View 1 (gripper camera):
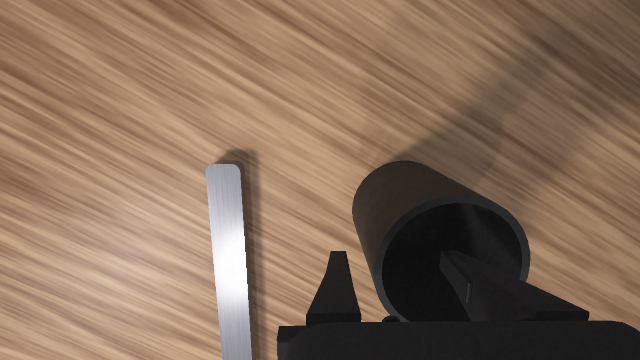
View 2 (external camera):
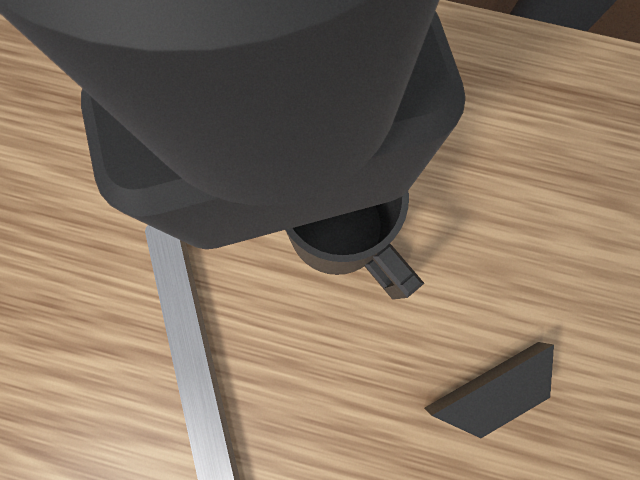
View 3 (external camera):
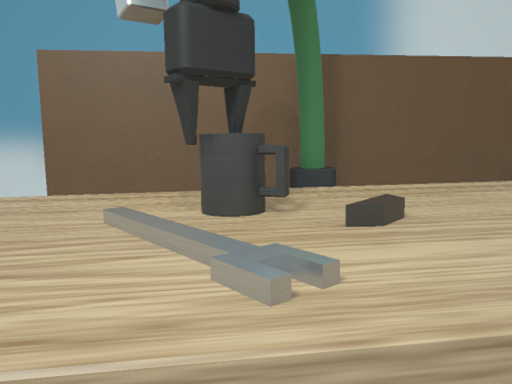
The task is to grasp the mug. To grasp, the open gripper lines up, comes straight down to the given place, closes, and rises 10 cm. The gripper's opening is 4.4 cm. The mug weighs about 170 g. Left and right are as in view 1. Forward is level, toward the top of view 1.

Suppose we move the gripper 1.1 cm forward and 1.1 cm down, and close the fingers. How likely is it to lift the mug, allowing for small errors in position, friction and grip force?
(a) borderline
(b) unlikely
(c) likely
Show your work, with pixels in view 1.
Open fingertips: (343, 229) and (432, 229)
Their height above the table: 6.0 cm
Way in: clear.
The fingers overlap it by 2.1 cm from their tips.
Width at the pads: 0.8 cm
Once gripped, the pads press on it head-on.
Weight: about 170 g
Center of mass: (421, 238), 3.7 cm horizontally from the middle of where it's gripped
The pads can hold that.
Answer: c

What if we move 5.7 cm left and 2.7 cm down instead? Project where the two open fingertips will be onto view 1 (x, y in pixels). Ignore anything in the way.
(236, 236) and (316, 236)

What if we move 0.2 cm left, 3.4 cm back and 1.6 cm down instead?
(337, 303) and (417, 302)

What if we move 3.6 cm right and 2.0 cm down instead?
(409, 240) and (491, 240)
